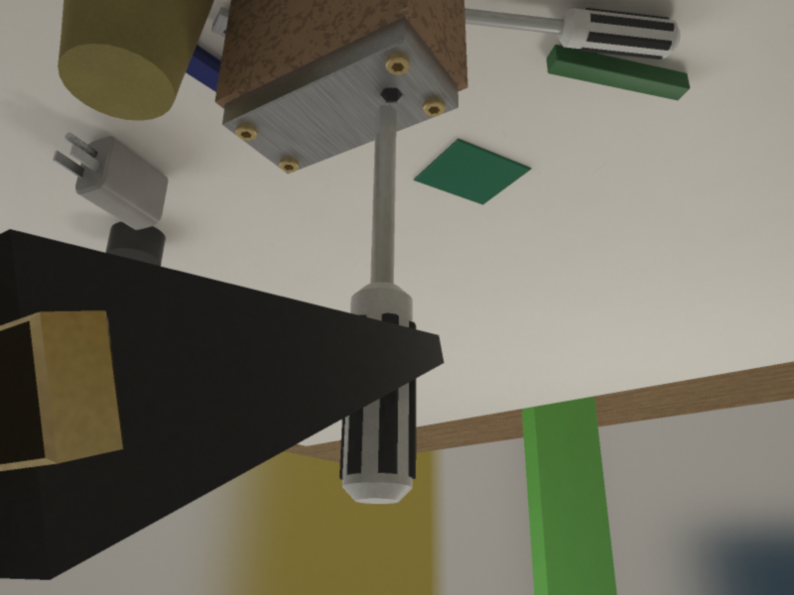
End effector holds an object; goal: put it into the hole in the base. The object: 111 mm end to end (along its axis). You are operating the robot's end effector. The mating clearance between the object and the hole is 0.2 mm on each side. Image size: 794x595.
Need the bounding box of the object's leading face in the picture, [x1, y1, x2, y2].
[376, 103, 396, 116]
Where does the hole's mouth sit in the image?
(391,95)
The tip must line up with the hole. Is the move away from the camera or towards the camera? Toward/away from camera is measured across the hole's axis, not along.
Towards
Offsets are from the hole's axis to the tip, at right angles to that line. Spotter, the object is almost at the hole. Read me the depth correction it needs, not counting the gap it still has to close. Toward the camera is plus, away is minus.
+2.3 mm
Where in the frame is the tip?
(386,110)
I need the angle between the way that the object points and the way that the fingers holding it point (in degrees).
69°
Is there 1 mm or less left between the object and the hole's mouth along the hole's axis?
No
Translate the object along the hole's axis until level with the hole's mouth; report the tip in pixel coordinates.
(386,100)
